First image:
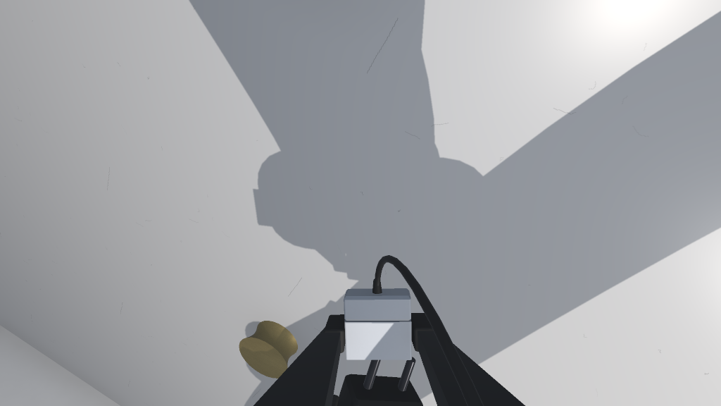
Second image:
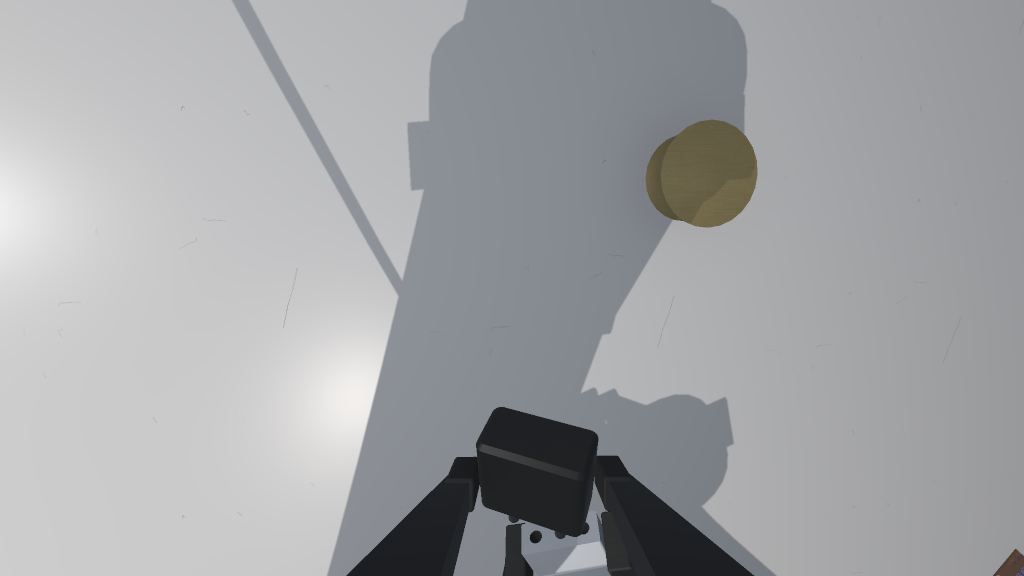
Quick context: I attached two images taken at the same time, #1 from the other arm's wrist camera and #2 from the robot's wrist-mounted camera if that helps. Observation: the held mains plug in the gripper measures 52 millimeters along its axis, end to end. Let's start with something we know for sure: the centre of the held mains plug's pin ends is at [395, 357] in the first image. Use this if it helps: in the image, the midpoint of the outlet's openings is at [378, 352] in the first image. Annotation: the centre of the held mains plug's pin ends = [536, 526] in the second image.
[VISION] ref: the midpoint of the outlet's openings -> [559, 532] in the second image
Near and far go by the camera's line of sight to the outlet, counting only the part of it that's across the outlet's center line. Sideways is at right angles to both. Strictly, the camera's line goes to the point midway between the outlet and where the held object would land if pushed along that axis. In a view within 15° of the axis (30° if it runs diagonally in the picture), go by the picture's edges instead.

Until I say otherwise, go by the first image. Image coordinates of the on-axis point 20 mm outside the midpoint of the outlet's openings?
[379, 391]

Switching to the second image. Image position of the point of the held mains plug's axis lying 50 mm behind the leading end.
[537, 441]

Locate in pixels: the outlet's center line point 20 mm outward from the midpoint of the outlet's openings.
[543, 505]

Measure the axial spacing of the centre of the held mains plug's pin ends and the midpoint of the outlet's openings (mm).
3.4 mm

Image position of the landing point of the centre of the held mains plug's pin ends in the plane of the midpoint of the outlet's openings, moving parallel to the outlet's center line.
[539, 530]

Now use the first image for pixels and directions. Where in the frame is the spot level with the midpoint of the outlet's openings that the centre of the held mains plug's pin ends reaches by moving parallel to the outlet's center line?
[394, 350]

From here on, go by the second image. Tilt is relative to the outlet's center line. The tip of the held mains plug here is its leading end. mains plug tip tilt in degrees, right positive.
-17

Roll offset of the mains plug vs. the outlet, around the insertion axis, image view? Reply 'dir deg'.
cw 20

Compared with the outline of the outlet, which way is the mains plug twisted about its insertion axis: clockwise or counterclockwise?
It's twisted clockwise.

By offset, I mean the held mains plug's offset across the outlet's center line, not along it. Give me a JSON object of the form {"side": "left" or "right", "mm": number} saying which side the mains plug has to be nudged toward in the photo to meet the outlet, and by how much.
{"side": "right", "mm": 6.1}

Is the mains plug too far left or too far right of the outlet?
left

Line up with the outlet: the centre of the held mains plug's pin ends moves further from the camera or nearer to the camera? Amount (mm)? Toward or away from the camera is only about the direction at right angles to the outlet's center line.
Nearer, 5.5 mm

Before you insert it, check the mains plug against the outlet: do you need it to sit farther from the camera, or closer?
Closer

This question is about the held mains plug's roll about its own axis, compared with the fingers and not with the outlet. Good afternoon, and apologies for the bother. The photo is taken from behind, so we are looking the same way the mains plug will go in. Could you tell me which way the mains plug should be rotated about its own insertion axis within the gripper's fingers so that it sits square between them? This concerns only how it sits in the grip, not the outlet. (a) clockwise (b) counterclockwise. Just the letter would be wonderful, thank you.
b

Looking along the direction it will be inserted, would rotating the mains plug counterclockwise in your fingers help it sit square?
Yes

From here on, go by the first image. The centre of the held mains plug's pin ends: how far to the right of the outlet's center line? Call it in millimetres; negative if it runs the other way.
7.9
